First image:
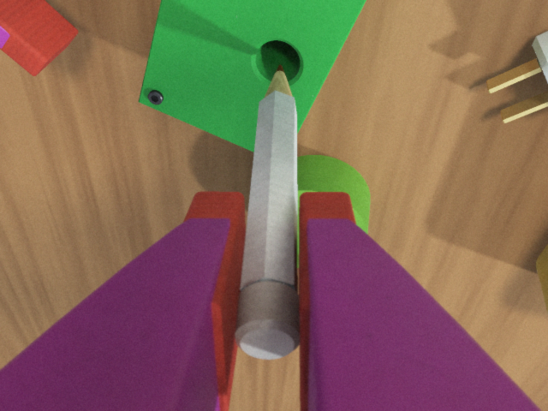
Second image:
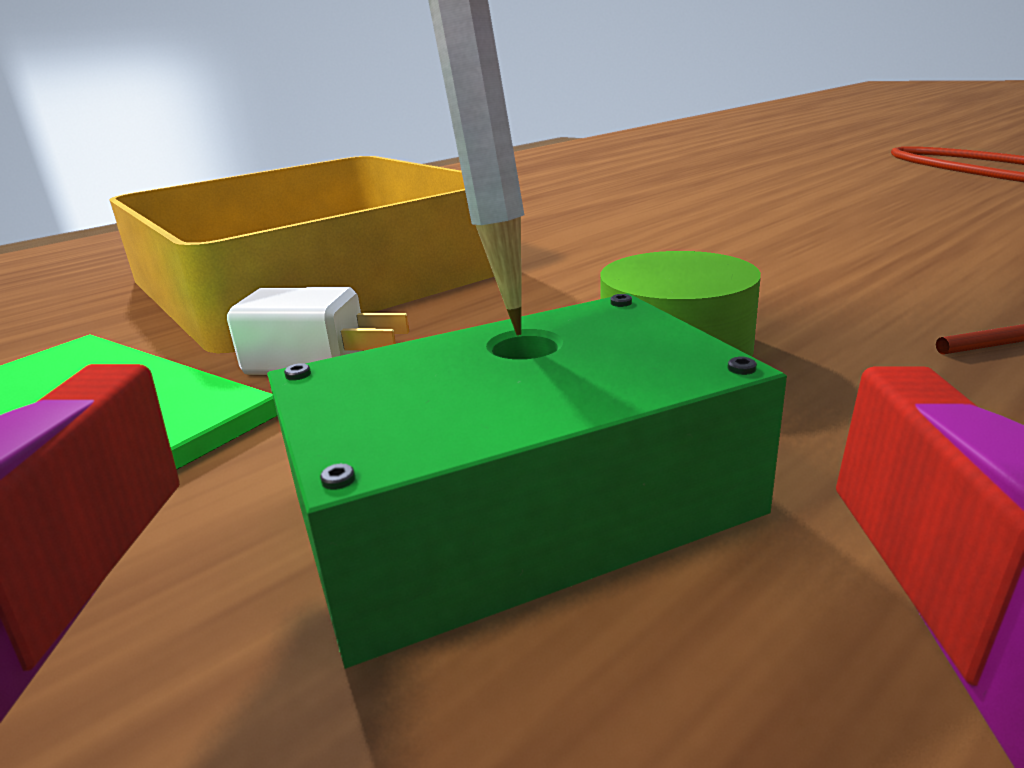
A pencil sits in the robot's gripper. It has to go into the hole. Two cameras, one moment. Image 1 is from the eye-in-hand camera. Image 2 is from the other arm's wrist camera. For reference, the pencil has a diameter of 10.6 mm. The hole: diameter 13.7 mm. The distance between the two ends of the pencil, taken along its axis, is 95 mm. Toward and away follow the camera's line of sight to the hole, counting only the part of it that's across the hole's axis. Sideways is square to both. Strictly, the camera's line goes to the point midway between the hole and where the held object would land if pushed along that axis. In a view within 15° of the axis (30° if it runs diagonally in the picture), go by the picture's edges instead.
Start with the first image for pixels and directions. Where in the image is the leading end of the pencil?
(280, 66)
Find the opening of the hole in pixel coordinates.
(277, 63)
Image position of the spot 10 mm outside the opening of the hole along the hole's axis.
(270, 79)
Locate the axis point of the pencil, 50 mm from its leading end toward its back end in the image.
(275, 170)
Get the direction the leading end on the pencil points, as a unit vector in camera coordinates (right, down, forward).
[0.02, -0.67, 0.75]
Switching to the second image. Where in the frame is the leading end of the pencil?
(518, 334)
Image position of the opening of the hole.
(524, 343)
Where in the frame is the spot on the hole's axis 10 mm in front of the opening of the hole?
(521, 297)
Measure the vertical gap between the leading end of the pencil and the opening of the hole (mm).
1.8 mm
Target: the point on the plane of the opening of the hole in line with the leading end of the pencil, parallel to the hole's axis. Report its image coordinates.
(519, 342)
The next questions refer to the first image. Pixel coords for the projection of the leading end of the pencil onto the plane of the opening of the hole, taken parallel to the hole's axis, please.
(281, 63)
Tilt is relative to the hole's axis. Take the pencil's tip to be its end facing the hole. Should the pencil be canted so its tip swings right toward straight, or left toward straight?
Right
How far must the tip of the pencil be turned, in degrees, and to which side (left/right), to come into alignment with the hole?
9 degrees, right
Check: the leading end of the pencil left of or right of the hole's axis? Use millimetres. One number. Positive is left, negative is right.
-1.1
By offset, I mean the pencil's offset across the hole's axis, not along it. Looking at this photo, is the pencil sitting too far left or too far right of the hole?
It's sitting too far right.
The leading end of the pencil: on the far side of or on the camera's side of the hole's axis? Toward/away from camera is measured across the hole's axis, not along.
camera's side
